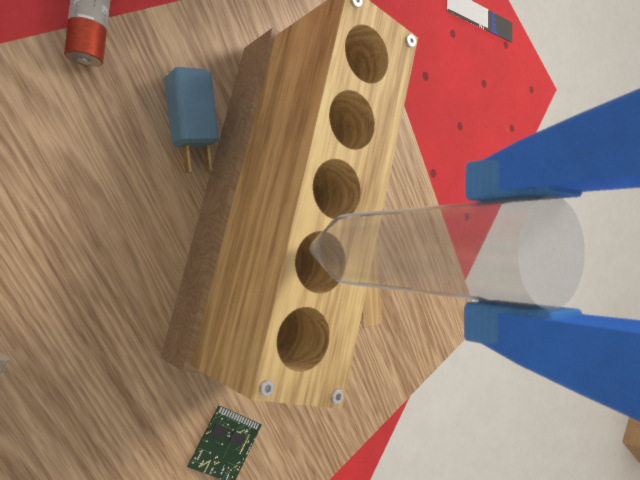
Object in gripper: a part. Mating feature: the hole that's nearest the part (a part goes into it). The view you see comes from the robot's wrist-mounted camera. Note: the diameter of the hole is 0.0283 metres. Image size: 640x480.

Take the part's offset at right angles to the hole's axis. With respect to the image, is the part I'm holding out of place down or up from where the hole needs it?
up

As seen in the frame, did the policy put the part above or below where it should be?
Above

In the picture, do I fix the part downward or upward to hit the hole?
Fix it downward in the picture.

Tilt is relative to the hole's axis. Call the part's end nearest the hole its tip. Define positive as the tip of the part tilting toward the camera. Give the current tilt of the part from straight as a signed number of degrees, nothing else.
-4

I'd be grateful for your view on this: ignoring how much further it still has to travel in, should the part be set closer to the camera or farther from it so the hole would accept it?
farther
